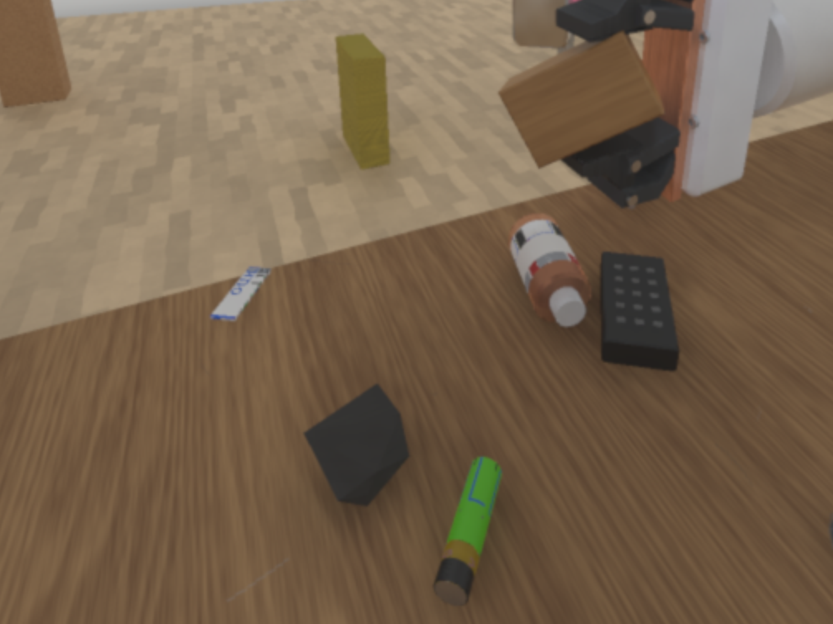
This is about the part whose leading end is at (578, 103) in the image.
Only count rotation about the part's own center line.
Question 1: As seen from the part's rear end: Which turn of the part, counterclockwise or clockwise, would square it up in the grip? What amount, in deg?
30° counterclockwise

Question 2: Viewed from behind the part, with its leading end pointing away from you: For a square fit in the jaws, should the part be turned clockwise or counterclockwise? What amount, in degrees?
30° counterclockwise

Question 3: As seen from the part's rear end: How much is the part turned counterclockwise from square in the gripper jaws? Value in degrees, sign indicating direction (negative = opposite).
-30

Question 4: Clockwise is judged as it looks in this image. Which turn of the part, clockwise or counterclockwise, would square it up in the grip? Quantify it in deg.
30° clockwise
